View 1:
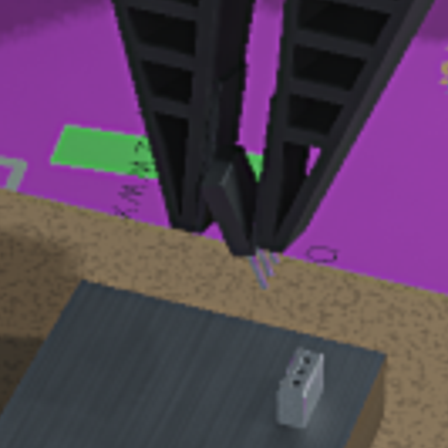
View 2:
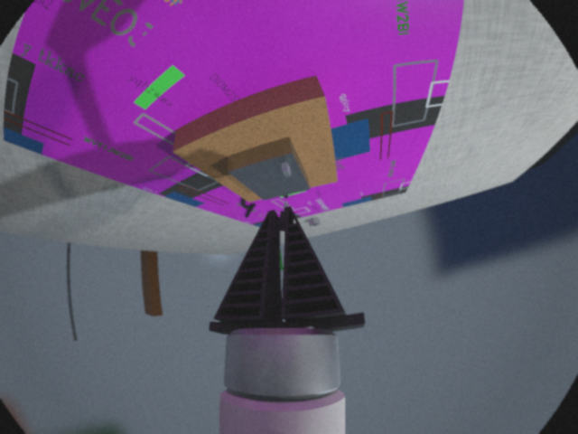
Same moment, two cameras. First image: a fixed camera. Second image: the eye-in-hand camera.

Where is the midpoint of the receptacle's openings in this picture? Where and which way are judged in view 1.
(300, 370)
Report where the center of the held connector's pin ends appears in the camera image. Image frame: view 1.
(270, 275)
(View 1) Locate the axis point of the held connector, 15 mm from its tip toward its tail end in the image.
(235, 197)
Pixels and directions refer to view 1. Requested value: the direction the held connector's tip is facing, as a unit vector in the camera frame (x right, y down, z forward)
[0.23, 0.70, 0.68]
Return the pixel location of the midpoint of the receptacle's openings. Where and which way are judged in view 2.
(286, 174)
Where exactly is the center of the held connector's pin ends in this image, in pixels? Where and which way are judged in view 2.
(286, 201)
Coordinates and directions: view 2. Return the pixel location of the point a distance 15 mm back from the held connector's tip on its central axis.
(283, 222)
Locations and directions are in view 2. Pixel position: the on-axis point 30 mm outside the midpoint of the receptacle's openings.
(292, 212)
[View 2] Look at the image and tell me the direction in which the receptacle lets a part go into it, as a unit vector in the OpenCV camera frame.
[-0.13, -0.96, 0.24]
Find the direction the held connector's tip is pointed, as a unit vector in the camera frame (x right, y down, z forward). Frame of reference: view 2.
[0.16, -0.98, 0.09]
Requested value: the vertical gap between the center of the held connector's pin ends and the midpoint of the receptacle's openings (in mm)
20
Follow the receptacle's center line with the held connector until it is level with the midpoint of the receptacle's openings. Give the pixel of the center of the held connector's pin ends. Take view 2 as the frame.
(282, 176)
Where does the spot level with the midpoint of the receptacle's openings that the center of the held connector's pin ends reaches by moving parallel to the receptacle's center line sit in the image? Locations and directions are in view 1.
(270, 375)
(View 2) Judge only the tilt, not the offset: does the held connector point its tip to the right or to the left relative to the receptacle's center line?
right
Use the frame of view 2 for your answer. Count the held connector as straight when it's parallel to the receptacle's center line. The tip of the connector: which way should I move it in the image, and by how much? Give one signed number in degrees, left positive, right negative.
17.3°
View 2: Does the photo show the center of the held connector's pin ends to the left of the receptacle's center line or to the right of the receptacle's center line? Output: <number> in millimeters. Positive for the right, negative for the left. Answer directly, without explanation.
-3
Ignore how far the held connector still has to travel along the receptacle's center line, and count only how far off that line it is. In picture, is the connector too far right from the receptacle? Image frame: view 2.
No
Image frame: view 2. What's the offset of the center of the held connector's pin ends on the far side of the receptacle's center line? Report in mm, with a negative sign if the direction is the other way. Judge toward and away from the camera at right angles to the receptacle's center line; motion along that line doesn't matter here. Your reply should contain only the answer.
3
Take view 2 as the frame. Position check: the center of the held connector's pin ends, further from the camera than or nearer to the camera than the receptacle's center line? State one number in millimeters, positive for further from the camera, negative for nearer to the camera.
3
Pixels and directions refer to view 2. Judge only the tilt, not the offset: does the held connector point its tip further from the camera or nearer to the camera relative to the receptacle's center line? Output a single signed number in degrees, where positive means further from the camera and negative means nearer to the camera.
-7.9
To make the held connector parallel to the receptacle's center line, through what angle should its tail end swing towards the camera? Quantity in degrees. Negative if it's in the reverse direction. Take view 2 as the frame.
7.9
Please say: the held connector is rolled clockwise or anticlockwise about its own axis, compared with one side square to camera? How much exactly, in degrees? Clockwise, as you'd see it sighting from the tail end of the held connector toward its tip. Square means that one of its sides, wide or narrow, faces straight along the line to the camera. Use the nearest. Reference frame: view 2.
Can't tell exactly from this view: somewhere between 16.0° clockwise and 41.0° anticlockwise. I'd look again from closer, or from another side.
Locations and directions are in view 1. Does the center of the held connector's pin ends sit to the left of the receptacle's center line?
yes
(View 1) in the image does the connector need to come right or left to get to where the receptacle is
right
